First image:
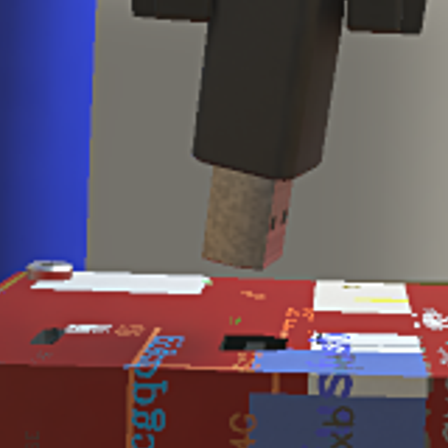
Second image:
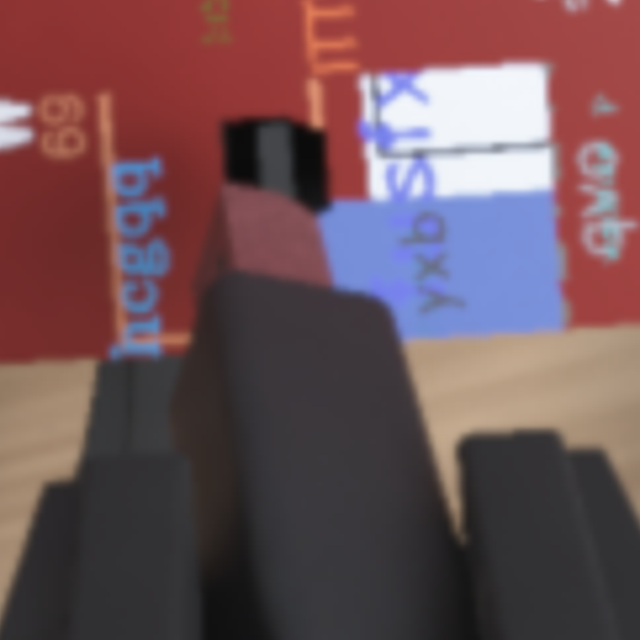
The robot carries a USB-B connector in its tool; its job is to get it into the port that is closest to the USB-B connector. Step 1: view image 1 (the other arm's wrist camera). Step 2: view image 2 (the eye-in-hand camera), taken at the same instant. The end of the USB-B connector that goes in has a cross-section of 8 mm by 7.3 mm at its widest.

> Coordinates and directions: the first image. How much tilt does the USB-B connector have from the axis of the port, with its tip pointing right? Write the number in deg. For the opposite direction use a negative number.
-5
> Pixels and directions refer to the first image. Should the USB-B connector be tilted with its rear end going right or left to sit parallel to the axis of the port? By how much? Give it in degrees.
Left, 5°
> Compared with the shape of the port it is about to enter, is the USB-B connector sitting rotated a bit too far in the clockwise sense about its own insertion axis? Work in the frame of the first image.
Yes
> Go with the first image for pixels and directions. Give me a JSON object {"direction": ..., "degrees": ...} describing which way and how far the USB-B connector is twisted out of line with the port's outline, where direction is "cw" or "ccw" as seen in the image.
{"direction": "cw", "degrees": 19}
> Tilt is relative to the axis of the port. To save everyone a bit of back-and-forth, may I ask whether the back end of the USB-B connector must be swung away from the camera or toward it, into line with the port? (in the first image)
Away
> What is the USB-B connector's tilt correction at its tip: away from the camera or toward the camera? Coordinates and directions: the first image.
The tip needs 10° toward the camera.
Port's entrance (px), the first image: [254, 343]
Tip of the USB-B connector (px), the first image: [244, 257]
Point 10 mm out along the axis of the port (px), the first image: [257, 261]
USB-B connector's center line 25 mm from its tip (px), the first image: [272, 53]
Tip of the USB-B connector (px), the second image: [256, 241]
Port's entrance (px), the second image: [276, 172]
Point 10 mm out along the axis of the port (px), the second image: [279, 237]
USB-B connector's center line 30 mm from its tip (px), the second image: [327, 583]
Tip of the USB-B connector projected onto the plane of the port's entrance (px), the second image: [254, 174]
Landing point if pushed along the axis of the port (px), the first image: [240, 342]
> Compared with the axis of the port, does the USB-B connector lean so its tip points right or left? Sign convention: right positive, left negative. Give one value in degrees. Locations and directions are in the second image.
-6
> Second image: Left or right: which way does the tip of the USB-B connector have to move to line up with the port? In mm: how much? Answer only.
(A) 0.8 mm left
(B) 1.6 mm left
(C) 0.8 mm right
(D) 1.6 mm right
D
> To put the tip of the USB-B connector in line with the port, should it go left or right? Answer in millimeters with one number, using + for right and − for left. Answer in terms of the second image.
1.6
